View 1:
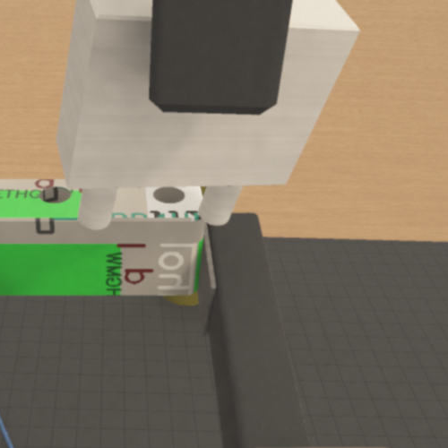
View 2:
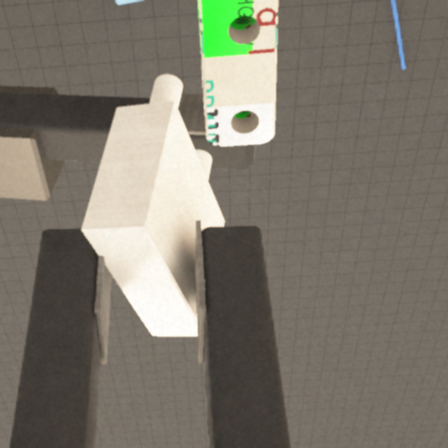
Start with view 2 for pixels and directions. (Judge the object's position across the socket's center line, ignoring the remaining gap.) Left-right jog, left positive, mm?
-13.9 mm
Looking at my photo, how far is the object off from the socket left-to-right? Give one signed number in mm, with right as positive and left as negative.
-13.9 mm
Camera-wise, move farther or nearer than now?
Nearer
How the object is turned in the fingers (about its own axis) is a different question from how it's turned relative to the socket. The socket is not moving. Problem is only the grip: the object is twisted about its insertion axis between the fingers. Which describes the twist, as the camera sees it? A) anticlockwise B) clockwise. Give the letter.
A
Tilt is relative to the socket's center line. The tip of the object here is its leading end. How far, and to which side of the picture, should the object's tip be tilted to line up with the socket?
12° to the left
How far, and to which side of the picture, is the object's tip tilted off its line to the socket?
12° to the right
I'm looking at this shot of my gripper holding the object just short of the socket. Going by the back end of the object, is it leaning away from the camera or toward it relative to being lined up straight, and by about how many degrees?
Away from the camera, 9°
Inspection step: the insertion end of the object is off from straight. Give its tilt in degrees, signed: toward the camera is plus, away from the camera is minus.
9°
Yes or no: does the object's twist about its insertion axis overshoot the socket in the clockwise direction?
No
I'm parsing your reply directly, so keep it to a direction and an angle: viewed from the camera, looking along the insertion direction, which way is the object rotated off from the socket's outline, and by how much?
counterclockwise 13°
